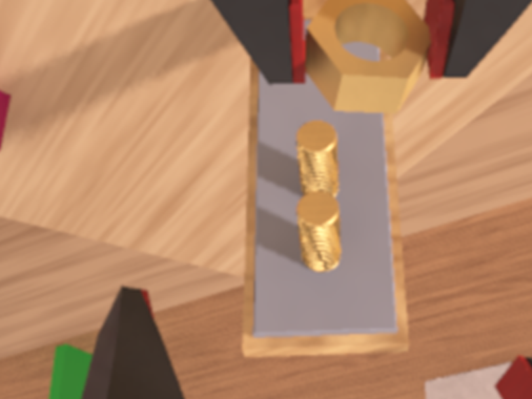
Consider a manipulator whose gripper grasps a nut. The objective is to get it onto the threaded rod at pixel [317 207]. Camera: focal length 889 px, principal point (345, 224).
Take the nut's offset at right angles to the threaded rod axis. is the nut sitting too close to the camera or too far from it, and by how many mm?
too close to the camera, 17.5 mm

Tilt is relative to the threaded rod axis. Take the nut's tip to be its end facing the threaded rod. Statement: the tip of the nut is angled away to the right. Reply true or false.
false

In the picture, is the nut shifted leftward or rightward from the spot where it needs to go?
It's shifted rightward.
